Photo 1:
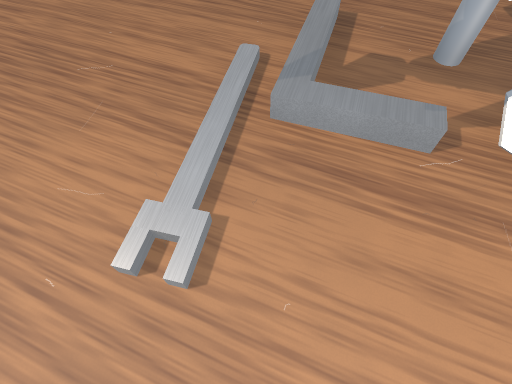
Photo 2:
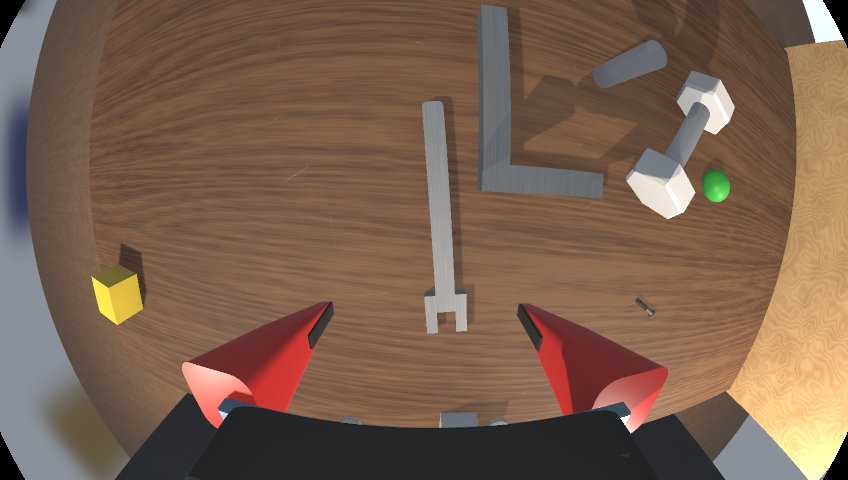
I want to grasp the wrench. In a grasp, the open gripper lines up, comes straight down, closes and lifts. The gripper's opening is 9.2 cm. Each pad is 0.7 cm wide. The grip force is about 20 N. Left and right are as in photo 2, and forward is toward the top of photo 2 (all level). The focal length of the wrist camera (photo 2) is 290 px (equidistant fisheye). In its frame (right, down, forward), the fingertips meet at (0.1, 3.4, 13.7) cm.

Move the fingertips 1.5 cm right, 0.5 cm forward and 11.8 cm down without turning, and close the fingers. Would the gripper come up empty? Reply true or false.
false

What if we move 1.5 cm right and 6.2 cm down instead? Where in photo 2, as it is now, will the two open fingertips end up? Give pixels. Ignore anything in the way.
(380, 267) and (512, 267)

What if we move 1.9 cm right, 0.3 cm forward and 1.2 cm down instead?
(374, 293) and (544, 292)
